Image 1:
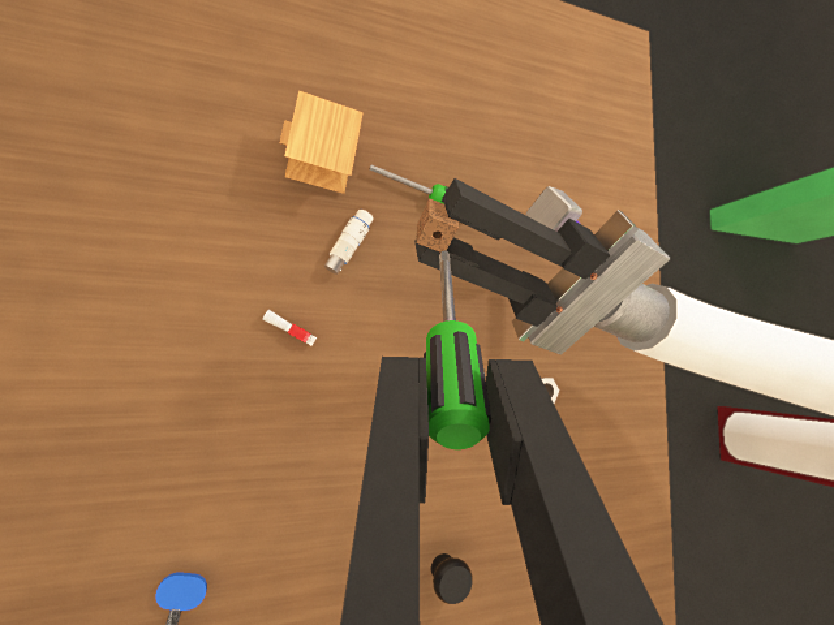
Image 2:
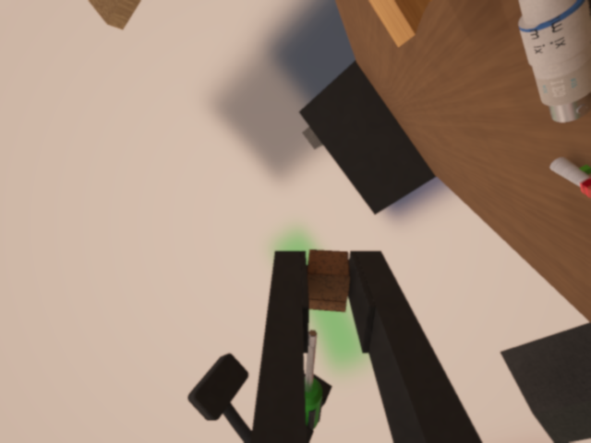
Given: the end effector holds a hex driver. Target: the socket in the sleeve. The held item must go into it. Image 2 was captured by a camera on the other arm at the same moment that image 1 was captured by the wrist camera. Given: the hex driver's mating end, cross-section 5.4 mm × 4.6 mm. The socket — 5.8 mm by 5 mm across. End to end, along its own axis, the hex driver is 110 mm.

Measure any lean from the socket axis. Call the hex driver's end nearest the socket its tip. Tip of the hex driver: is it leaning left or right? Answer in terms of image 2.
Right.
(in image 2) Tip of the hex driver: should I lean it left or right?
Left.
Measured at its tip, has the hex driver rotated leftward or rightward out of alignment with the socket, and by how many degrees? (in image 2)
Rightward, 2°
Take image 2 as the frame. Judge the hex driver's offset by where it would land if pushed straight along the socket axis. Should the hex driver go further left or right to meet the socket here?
right
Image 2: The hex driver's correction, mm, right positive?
6.3 mm
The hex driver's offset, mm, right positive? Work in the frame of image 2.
-6.3 mm
